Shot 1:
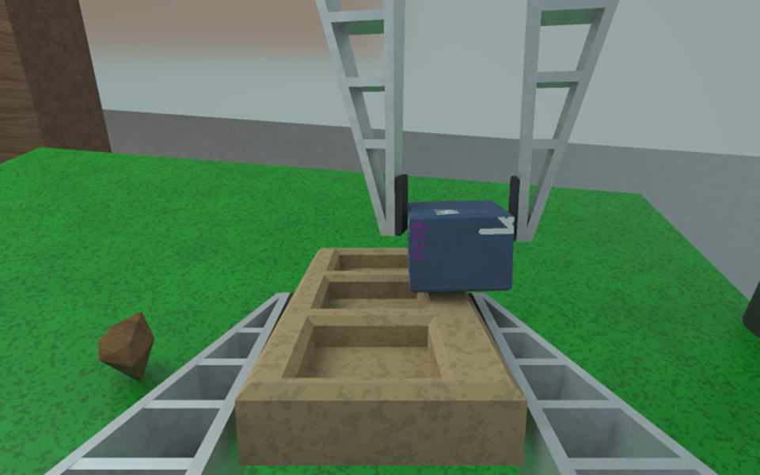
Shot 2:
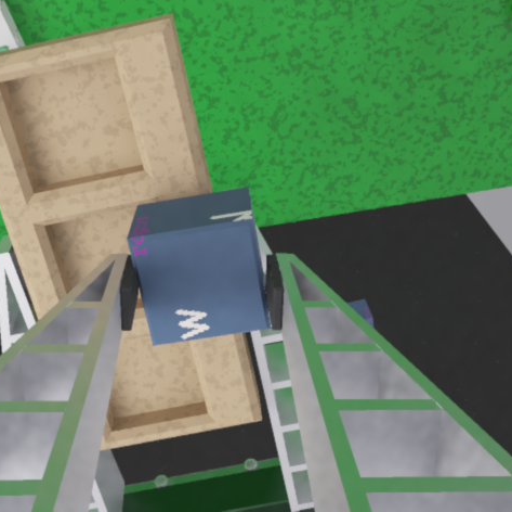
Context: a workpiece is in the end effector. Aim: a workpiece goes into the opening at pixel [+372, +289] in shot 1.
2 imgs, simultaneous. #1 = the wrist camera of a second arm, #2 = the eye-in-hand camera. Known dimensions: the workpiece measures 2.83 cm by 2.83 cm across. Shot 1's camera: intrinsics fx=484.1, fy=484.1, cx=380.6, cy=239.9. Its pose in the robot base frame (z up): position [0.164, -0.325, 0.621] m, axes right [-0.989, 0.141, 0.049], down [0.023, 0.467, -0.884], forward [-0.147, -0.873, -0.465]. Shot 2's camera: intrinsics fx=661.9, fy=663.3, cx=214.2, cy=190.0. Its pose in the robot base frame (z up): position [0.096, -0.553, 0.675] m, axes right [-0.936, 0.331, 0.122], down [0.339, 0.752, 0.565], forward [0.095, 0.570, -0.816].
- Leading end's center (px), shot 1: (455, 278)
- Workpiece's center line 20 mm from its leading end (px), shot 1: (455, 213)
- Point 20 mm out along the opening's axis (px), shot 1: (372, 225)
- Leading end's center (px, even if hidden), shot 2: (203, 245)
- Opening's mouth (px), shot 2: (112, 267)
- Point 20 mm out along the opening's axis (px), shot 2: (101, 305)
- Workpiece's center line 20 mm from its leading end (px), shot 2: (200, 282)
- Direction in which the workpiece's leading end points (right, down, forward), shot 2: [0.01, -0.35, 0.94]
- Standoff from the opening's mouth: 3.0 mm
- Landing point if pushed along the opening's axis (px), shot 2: (203, 240)
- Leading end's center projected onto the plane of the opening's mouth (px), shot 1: (454, 287)

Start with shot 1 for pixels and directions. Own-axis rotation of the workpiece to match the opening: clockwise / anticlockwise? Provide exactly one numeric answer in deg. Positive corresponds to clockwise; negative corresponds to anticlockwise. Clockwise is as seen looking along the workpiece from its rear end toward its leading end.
-2

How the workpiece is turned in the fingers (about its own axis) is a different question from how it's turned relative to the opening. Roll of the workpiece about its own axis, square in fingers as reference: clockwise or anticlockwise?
Anticlockwise

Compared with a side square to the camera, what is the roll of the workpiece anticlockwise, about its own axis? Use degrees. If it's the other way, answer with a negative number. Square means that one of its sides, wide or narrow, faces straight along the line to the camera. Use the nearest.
7

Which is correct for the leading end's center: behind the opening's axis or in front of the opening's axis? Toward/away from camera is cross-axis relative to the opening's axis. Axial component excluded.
Behind

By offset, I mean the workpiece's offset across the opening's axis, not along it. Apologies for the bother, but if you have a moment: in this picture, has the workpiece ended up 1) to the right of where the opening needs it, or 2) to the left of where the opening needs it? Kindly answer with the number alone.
1

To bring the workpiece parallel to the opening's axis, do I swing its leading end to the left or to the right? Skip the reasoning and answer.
Left

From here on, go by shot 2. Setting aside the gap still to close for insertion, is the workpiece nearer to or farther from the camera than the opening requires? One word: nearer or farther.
nearer

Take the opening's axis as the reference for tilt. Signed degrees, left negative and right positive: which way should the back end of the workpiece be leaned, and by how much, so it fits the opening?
+2°

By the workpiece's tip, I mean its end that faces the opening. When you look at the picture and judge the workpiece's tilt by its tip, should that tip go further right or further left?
The tip should go further left.
